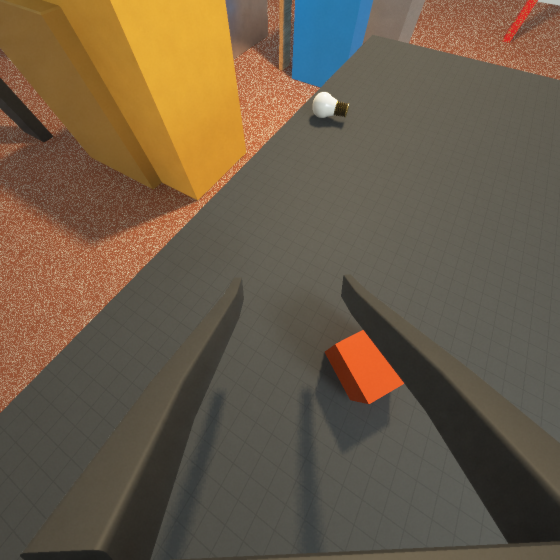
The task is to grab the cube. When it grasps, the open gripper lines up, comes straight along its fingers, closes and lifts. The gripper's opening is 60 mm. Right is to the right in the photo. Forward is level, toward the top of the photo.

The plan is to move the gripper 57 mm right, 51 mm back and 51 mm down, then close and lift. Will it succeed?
Yes

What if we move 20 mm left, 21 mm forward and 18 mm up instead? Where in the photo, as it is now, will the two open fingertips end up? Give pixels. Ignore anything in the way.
[206, 242] and [311, 240]

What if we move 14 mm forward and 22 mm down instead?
[248, 282] and [332, 280]

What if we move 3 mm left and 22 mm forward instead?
[240, 257] and [333, 255]

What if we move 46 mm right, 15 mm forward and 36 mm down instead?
[310, 289] and [386, 287]

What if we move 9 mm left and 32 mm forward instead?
[232, 244] and [322, 242]

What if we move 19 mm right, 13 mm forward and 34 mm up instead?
[273, 238] and [395, 235]

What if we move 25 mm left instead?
[201, 288] and [301, 286]

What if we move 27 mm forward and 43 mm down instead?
[252, 279] and [324, 277]
